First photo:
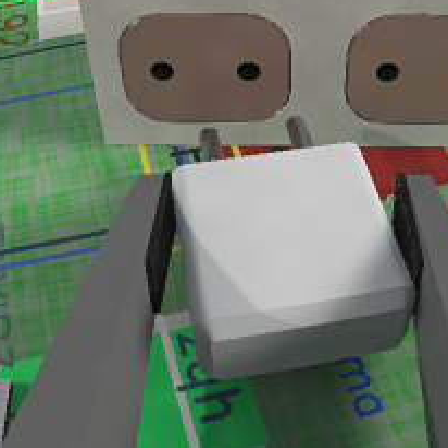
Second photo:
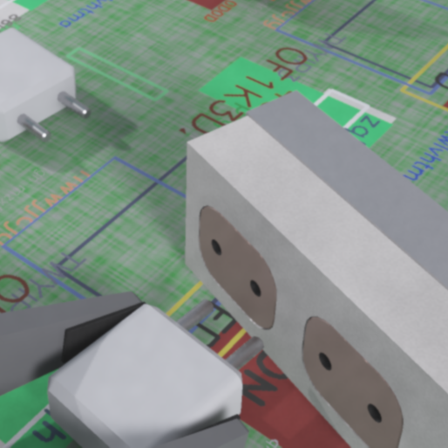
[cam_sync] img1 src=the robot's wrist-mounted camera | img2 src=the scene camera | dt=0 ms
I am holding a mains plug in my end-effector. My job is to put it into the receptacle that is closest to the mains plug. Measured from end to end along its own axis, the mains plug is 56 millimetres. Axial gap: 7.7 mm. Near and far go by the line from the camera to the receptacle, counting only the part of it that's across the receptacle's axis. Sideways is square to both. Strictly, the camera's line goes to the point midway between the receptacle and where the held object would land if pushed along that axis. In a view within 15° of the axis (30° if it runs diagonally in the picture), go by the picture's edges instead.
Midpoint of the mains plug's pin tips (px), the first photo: (251, 127)
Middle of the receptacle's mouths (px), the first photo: (205, 71)
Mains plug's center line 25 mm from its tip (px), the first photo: (274, 212)
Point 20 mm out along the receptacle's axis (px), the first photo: (196, 132)
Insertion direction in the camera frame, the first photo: [0.02, -0.63, 0.78]
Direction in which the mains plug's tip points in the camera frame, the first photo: [-0.19, -0.62, 0.76]
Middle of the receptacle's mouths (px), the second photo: (235, 267)
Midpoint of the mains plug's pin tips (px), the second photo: (233, 322)
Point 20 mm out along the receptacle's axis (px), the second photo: (178, 295)
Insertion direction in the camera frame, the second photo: [0.86, -0.35, 0.36]
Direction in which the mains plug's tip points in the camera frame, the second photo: [0.74, -0.46, 0.49]
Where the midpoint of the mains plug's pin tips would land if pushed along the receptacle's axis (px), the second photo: (255, 311)
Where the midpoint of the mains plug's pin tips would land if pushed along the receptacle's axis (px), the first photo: (253, 105)

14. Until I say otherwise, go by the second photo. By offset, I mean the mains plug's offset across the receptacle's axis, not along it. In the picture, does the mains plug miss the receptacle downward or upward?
It misses downward in the picture.

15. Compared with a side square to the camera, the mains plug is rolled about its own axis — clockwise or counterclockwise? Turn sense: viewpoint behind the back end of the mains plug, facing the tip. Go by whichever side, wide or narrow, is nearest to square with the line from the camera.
Counterclockwise

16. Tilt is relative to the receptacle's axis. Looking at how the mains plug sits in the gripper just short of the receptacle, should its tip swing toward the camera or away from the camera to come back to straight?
Its tip should swing 7° toward the camera.

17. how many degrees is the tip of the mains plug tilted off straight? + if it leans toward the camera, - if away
-7°

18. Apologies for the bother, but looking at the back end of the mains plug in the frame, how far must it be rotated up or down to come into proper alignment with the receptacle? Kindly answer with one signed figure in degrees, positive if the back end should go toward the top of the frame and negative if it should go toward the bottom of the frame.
+10°
